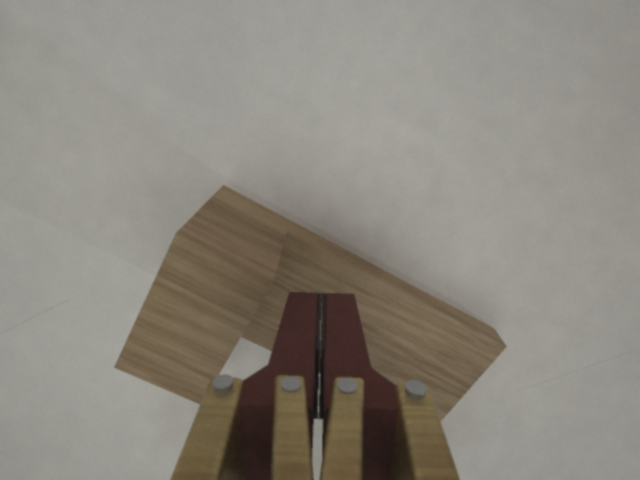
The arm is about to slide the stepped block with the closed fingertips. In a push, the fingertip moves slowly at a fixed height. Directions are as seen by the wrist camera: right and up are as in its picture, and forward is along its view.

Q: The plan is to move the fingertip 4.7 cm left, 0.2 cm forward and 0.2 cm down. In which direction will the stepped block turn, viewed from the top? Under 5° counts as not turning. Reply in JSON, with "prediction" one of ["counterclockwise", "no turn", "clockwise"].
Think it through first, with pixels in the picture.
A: The push goes from (320, 323) to (185, 328).
In the picture, it goes mostly left.
The center of mass is at (290, 307). Projected to the push's height, it's at (285, 340).
The push's line passes above the center of mass.
Pushing left, above the center of mass, turns it counterclockwise.
Answer: {"prediction": "counterclockwise"}

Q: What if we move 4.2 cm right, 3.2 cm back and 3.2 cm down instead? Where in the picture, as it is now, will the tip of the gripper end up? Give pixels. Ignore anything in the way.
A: (481, 471)

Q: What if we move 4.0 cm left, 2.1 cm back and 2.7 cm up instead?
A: (183, 244)
